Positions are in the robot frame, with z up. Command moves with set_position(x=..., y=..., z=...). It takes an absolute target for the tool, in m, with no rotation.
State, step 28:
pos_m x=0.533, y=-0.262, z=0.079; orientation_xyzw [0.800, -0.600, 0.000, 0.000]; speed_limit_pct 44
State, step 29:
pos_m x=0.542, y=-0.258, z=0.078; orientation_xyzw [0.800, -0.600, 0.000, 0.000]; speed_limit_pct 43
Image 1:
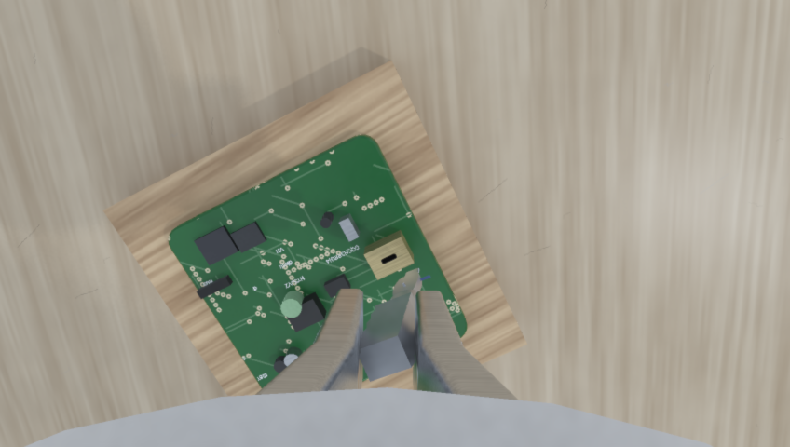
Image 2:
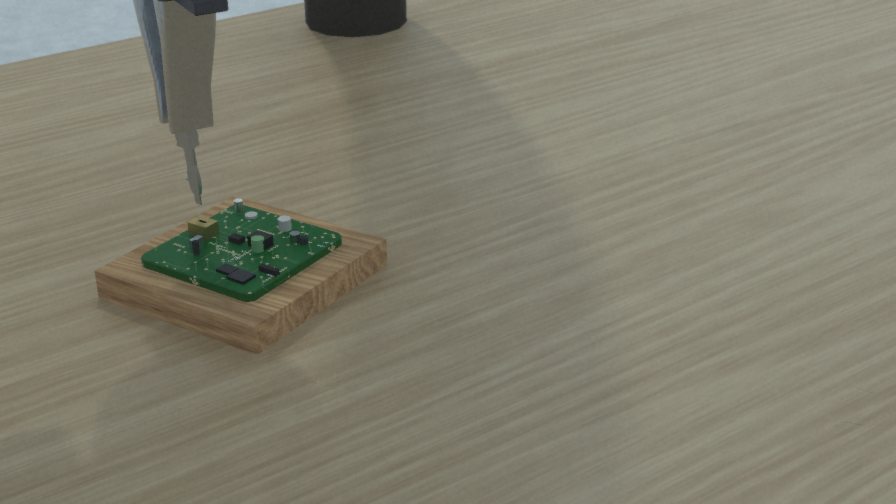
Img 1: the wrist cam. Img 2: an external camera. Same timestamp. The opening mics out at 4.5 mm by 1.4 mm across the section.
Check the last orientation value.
[0.800, -0.600, 0.000, 0.000]

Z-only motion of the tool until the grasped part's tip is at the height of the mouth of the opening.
set_position(x=0.542, y=-0.258, z=0.071)
